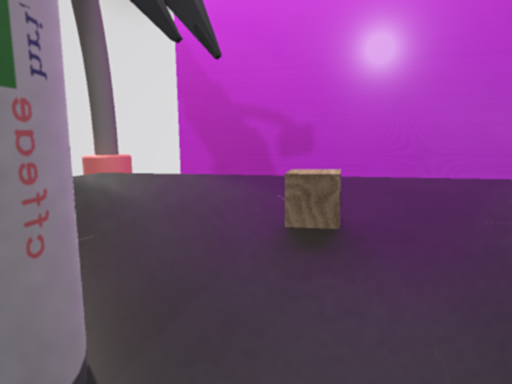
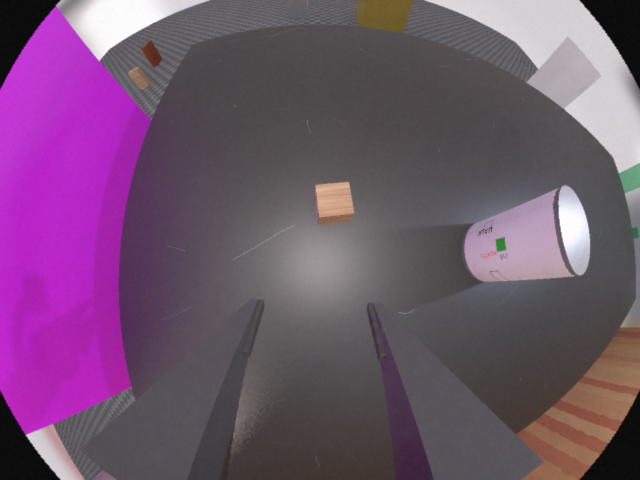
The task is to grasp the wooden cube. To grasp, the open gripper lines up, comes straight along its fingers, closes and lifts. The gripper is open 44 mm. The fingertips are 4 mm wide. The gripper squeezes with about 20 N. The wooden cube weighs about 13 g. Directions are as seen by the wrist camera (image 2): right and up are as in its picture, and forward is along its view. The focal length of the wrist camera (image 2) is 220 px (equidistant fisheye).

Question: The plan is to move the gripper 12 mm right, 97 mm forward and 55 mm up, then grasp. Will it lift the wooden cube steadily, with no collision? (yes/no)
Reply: yes
